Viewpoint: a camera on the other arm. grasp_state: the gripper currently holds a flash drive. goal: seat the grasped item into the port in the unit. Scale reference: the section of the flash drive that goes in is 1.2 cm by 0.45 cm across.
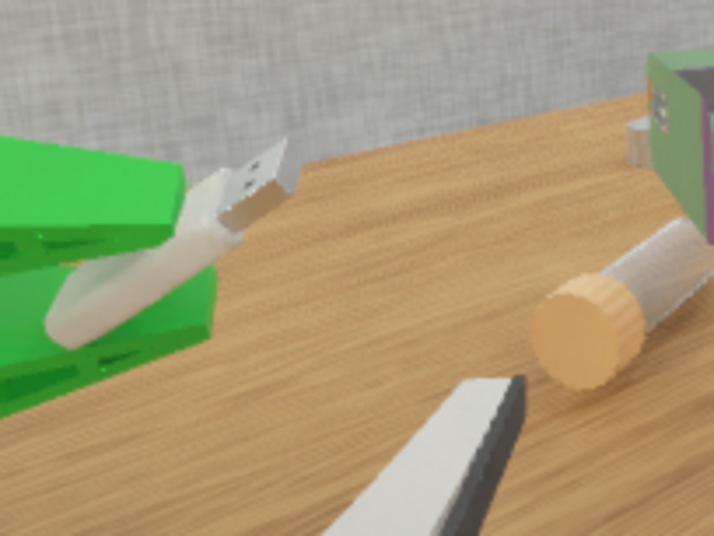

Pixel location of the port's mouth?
(659, 109)

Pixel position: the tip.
(290, 165)

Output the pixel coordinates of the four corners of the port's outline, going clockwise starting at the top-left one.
(652, 88), (666, 101), (667, 131), (653, 116)

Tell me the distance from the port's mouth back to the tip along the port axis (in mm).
59.9 mm

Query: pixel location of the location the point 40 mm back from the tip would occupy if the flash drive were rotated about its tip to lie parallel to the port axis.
(5, 191)

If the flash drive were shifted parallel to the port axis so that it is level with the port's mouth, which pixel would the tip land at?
(661, 132)

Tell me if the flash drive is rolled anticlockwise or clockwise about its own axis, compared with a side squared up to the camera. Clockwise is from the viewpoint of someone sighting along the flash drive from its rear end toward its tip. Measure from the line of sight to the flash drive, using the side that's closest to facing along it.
Clockwise

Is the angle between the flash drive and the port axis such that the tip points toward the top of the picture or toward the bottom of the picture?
Up

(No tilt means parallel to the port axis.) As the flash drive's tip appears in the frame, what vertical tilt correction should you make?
Tip tilted down

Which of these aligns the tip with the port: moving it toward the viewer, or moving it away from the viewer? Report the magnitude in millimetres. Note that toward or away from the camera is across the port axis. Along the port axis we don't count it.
Unclear from this view: somewhere between 13.0 mm toward and 2.0 mm away. A closer look or another angle would help.

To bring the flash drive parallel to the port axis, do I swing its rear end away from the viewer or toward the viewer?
Toward

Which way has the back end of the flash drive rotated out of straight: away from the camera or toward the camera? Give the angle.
Away from the camera, 23°

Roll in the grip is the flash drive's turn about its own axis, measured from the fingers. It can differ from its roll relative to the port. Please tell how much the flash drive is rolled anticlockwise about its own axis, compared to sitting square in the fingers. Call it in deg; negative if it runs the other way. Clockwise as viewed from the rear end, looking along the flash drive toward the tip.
14

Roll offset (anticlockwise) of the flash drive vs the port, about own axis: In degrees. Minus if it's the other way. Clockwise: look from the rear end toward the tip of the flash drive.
-17

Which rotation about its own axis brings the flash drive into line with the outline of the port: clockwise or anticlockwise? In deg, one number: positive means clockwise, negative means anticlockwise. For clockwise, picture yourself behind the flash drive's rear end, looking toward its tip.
-17
